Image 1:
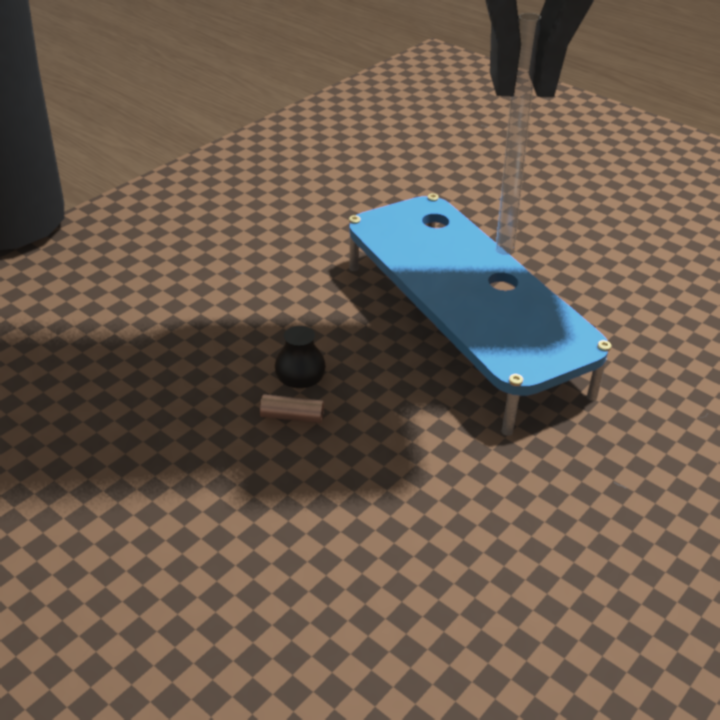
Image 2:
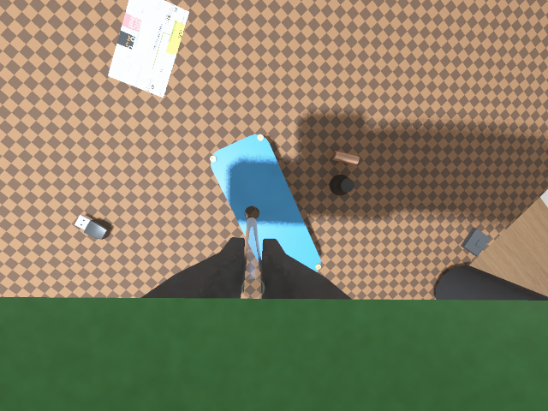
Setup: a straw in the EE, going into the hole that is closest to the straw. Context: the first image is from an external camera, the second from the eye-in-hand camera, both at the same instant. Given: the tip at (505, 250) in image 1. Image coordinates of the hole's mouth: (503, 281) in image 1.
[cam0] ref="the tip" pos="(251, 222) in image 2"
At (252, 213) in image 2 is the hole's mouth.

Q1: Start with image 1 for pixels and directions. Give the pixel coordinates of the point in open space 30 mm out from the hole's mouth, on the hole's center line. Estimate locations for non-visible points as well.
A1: (511, 228)
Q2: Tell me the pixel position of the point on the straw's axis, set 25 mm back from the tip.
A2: (509, 203)
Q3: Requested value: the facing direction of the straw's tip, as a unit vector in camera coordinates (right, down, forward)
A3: [0.00, 0.78, 0.63]
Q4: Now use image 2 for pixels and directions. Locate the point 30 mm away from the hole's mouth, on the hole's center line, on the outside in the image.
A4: (251, 219)
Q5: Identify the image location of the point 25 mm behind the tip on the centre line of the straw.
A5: (251, 229)
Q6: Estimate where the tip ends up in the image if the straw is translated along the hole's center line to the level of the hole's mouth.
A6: (251, 219)
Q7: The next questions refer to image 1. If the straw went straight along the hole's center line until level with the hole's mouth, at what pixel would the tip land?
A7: (501, 274)
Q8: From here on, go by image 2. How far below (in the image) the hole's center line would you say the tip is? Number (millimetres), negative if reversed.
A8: 5.9
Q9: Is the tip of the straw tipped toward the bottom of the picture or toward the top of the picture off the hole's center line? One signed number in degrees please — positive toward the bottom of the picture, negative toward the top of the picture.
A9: -2
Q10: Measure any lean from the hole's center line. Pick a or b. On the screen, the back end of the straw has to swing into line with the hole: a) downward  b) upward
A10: b
